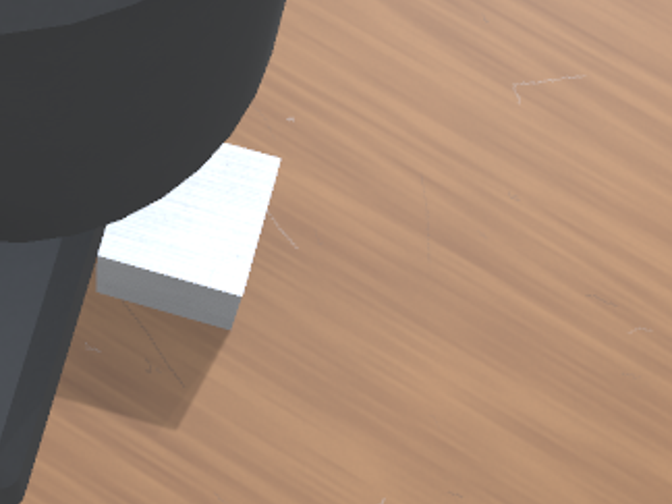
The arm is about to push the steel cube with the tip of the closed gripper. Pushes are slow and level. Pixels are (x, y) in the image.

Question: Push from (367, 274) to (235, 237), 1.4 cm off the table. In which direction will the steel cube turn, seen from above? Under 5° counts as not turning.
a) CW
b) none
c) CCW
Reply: b

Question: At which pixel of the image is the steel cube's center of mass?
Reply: (185, 227)

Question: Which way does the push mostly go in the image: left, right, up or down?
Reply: left
